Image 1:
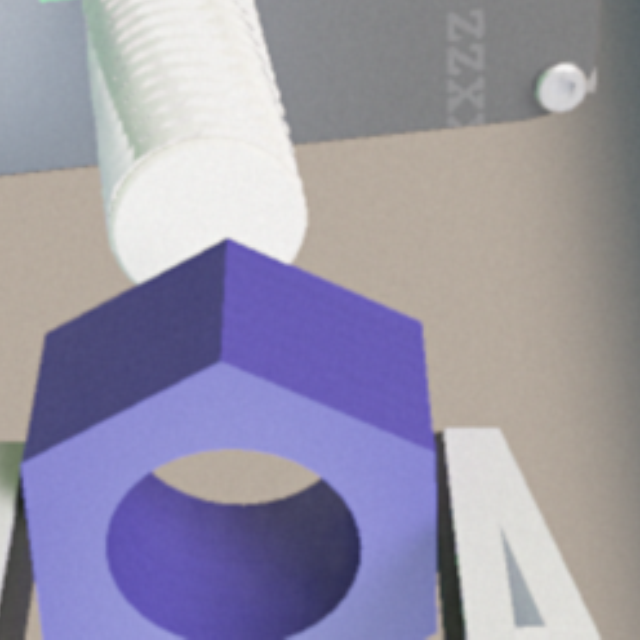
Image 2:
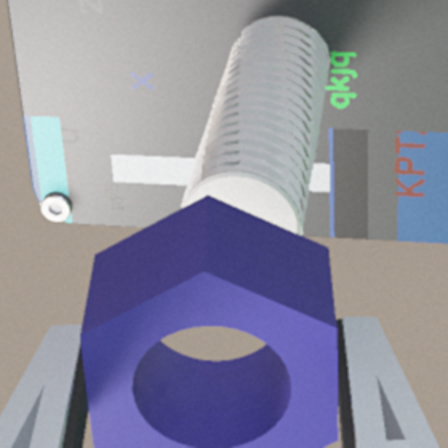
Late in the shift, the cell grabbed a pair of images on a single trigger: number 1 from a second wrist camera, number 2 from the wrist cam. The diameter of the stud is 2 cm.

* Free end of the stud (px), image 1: (208, 227)
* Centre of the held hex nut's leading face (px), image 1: (238, 412)
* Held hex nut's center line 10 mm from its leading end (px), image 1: (235, 490)
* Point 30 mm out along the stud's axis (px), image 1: (245, 423)
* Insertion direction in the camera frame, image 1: [-0.13, -0.42, 0.90]
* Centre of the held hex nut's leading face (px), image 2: (214, 303)
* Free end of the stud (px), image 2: (240, 224)
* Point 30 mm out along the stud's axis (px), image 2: (208, 354)
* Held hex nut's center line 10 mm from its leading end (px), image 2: (213, 352)
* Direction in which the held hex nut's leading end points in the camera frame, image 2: [0.01, -0.43, 0.90]
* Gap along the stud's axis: 23.9 mm
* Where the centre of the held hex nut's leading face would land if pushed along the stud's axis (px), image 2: (239, 205)
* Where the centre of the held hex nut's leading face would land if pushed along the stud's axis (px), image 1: (210, 259)
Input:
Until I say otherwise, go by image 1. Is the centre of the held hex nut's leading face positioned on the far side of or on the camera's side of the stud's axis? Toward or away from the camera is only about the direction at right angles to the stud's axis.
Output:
Far side
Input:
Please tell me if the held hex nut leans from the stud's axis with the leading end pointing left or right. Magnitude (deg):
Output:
8° right
